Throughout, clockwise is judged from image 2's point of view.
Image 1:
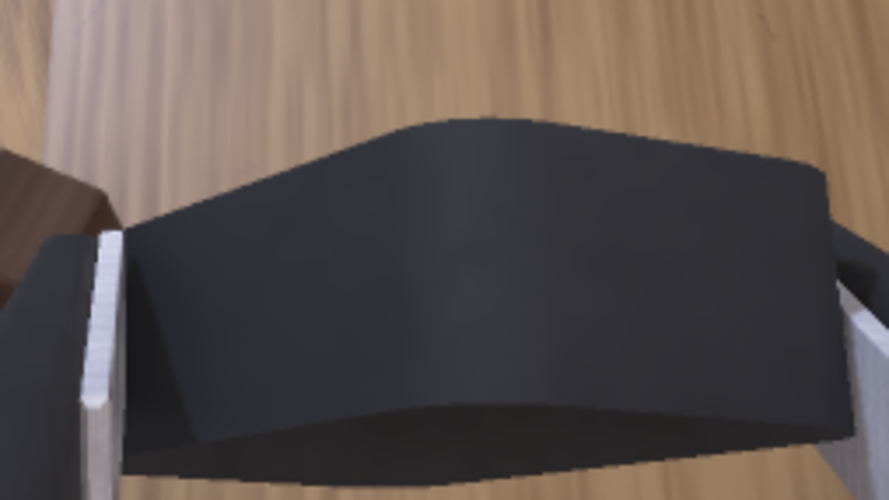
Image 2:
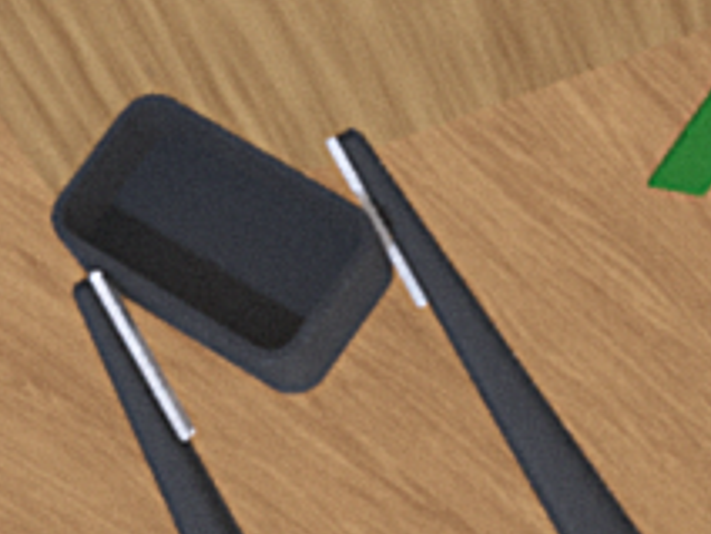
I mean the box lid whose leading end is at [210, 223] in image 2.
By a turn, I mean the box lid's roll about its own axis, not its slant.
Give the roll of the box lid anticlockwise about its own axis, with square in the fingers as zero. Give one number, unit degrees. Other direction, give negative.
+28.7
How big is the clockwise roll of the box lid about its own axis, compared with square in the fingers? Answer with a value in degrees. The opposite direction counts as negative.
-28.7
